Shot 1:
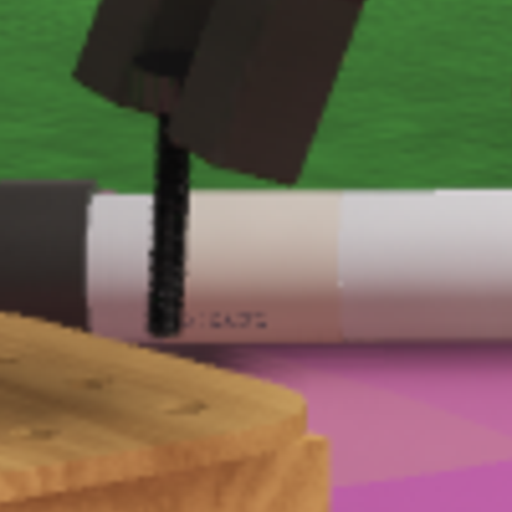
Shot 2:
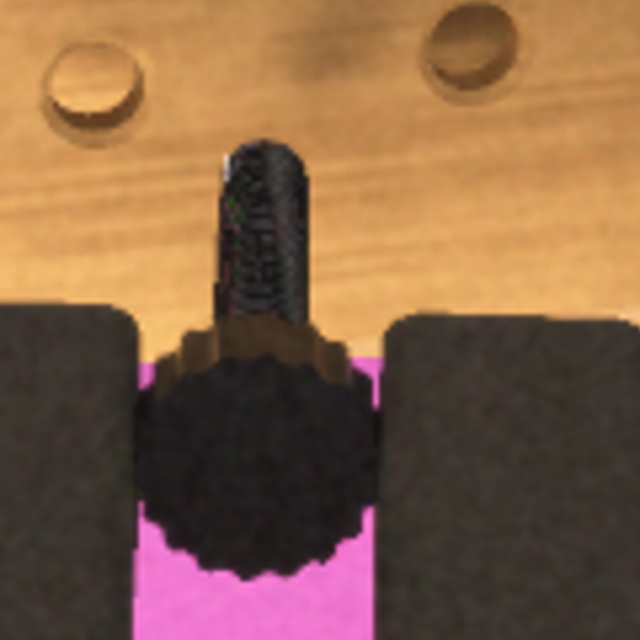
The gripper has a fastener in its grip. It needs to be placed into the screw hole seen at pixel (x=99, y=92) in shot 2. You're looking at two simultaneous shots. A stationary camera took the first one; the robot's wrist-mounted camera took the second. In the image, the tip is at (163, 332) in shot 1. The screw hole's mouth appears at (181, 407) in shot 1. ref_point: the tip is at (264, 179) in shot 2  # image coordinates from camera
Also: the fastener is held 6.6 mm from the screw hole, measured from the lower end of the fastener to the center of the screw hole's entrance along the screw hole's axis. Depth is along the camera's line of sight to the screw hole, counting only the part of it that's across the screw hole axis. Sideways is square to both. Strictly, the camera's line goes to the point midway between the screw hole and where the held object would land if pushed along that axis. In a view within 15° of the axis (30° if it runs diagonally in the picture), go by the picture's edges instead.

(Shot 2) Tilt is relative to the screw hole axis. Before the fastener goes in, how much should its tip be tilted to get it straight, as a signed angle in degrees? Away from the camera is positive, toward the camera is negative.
-5°
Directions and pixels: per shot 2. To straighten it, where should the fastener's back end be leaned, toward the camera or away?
It should be leaned away from the camera.
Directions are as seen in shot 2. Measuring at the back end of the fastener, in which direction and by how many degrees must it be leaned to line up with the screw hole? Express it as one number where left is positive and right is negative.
-10°
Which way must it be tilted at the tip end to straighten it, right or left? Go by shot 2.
left
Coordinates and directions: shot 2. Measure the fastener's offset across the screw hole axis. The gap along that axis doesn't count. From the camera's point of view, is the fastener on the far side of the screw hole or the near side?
The far side
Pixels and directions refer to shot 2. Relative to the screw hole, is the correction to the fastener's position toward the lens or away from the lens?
Toward the lens
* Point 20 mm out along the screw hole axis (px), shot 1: (176, 215)
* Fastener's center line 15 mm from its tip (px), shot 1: (171, 195)
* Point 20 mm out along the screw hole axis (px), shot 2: (169, 275)
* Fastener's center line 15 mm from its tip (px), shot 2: (260, 316)
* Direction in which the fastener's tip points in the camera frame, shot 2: [0.01, -0.43, 0.90]
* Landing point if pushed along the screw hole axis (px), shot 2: (238, 121)
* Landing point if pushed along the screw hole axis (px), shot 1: (165, 394)
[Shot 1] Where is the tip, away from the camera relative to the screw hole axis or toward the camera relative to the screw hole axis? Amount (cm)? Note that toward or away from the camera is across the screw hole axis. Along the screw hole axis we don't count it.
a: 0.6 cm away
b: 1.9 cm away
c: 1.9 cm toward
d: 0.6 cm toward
a
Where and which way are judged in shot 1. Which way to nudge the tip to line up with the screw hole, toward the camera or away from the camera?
Toward
